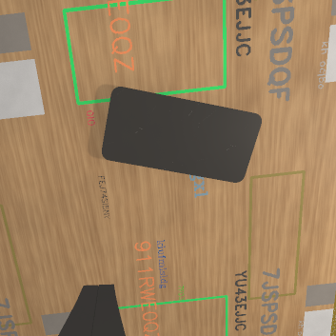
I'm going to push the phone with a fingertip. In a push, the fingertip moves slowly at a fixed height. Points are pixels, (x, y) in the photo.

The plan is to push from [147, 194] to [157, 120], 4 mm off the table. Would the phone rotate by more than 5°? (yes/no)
yes

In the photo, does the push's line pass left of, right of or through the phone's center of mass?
Left of it

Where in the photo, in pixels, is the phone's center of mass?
[180, 136]
